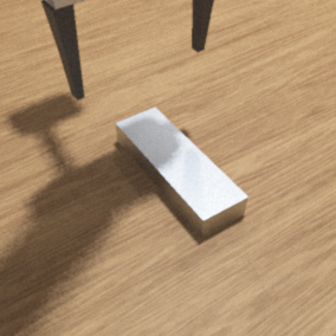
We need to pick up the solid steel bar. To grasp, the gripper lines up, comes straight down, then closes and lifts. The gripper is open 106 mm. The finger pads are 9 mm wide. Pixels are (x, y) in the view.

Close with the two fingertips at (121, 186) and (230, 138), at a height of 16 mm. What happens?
It's held firmly, and lifts cleanly.
